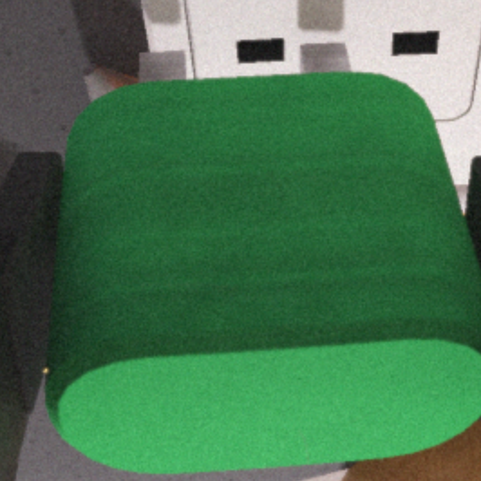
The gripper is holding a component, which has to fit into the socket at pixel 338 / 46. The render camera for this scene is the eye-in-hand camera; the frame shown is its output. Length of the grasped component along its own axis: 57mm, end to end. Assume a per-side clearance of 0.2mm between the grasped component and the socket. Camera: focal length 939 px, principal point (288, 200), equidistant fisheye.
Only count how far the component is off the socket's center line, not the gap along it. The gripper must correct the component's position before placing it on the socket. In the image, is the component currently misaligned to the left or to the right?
To the left

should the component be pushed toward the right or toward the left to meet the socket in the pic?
toward the right

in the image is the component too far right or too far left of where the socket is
too far left

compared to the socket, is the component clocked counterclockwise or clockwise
clockwise

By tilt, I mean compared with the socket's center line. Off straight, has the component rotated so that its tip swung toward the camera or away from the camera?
Away from the camera

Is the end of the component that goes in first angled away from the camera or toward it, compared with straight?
away

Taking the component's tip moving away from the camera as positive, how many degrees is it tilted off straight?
5°

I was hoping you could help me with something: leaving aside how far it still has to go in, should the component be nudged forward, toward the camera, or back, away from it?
back

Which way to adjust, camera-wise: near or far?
Far.

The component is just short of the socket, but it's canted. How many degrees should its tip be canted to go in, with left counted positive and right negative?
-3°
